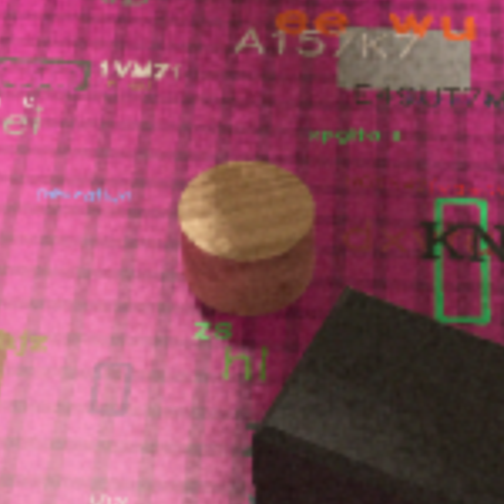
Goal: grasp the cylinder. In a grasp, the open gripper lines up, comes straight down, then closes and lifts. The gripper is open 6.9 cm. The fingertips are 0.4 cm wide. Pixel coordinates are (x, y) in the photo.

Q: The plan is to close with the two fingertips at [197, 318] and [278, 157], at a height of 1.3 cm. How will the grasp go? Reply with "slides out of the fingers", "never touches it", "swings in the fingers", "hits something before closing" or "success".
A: success
